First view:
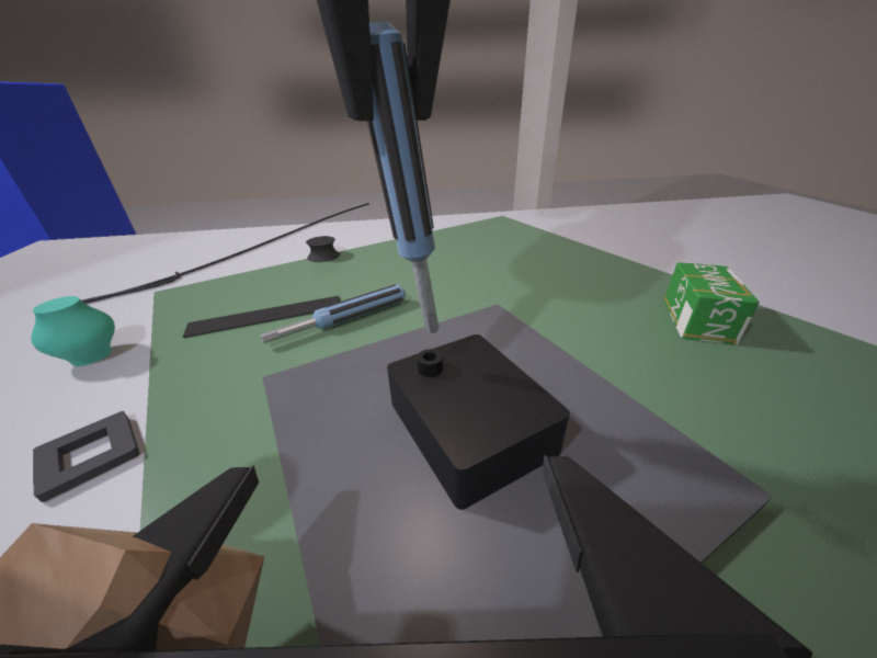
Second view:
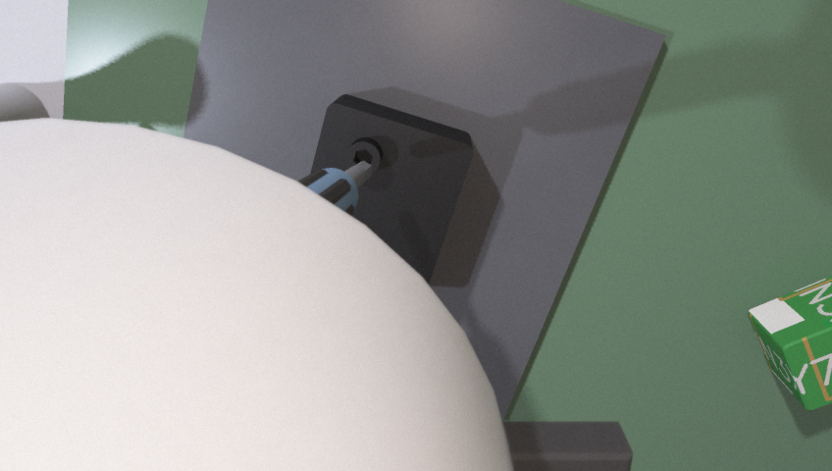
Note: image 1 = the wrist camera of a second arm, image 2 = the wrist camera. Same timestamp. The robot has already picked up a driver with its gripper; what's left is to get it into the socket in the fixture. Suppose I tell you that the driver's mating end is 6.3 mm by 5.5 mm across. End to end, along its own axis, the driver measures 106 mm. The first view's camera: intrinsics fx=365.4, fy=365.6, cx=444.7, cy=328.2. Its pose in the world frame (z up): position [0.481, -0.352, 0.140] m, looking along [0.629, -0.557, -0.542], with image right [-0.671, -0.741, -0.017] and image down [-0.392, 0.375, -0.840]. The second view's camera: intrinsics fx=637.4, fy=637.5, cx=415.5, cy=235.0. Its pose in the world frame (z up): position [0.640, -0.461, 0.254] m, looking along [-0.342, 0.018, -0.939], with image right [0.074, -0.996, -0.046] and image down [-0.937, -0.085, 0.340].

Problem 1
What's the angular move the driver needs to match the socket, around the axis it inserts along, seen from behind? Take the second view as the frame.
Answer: 17 degrees clockwise
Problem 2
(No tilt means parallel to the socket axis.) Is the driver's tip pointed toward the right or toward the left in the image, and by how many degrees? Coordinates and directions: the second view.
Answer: Toward the right, 6°
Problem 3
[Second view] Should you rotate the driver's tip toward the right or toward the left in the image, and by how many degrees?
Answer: Toward the left, 6°
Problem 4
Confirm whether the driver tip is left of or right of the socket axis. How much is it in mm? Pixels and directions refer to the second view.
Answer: Right, 2.0 mm
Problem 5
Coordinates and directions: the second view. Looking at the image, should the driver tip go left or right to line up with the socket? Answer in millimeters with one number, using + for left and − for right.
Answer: 2.0
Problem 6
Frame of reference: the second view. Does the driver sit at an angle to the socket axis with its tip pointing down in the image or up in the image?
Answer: Down
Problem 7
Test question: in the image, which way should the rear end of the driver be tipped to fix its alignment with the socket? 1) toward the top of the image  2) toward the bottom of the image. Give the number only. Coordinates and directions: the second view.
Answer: 2
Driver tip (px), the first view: (432, 330)
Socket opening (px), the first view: (429, 356)
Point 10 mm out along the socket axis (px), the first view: (428, 338)
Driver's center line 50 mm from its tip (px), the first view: (411, 220)
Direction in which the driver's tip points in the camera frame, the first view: [0.14, 0.82, 0.56]
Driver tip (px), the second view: (364, 169)
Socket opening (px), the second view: (363, 158)
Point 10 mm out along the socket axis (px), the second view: (359, 165)
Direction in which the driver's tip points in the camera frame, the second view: [0.15, -0.27, 0.95]
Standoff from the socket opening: 13.9 mm
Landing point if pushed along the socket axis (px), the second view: (368, 160)
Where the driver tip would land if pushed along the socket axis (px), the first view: (433, 355)
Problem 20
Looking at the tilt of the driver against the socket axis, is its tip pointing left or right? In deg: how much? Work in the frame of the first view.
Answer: Right, 7°
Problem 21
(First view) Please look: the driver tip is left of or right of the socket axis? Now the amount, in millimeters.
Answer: Right, 1.8 mm
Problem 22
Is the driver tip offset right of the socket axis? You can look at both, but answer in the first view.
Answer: Yes
